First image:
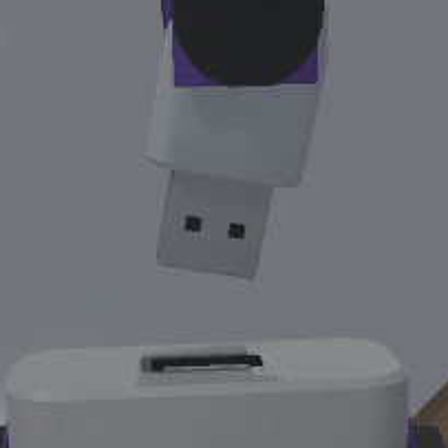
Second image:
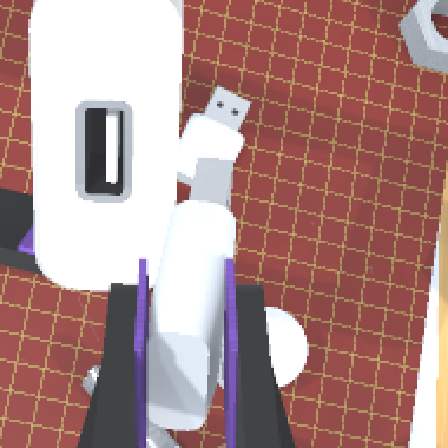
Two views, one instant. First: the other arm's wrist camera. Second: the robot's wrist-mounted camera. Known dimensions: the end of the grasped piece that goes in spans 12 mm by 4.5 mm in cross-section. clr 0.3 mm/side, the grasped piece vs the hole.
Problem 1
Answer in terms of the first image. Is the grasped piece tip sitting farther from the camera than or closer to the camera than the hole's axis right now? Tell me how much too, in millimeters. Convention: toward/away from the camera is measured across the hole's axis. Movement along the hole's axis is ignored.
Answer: Farther, 14.4 mm
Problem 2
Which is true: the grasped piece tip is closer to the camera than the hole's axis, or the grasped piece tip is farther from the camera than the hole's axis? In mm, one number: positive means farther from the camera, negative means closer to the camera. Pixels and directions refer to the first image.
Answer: 14.4
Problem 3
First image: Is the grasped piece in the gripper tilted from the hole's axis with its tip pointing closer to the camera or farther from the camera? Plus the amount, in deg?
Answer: Farther, 6.8°
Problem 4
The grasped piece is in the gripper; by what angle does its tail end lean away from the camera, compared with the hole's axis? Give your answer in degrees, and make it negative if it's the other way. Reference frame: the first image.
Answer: -6.8
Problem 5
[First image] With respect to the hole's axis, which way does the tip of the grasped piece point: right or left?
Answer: Left
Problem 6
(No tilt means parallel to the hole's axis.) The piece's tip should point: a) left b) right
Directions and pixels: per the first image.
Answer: b
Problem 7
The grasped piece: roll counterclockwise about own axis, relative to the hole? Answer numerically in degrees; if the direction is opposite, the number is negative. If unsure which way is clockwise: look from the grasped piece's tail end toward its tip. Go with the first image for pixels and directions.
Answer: -0.3
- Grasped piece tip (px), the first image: (205, 266)
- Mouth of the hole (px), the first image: (206, 362)
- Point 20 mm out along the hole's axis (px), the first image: (202, 184)
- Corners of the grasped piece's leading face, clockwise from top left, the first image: (156, 253), (251, 268), (254, 280), (157, 265)
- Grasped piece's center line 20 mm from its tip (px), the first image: (236, 103)
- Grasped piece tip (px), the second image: (213, 194)
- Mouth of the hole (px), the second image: (104, 152)
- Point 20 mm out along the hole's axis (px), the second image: (95, 229)
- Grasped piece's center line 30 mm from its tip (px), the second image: (180, 366)
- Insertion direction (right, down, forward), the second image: [0.00, -0.54, 0.84]
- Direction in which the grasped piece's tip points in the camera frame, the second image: [0.14, -0.69, 0.71]
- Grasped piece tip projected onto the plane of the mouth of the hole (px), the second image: (212, 163)
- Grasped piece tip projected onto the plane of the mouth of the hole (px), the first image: (206, 332)
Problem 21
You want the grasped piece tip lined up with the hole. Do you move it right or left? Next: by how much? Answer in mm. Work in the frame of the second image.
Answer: Left, 14.3 mm
